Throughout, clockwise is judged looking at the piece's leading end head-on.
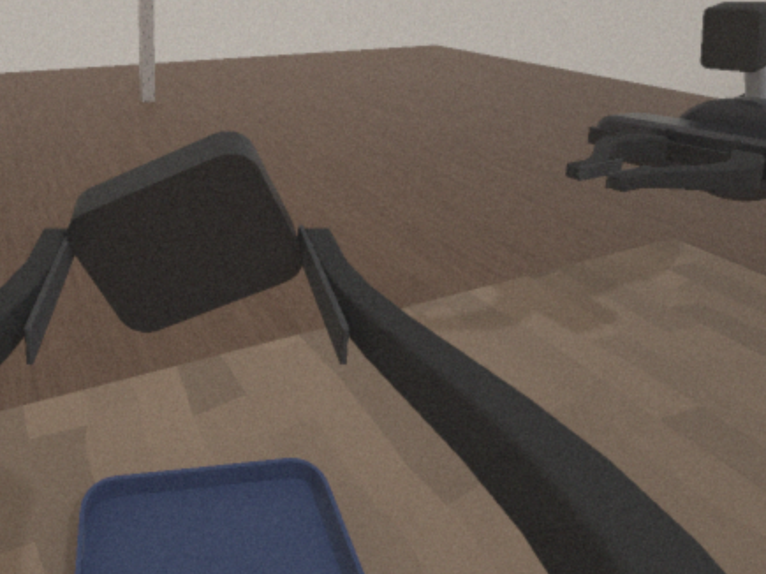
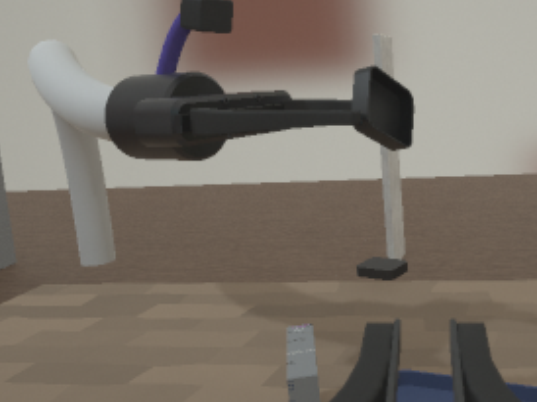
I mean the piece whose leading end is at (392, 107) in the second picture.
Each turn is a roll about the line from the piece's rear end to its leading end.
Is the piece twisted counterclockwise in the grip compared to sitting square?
No
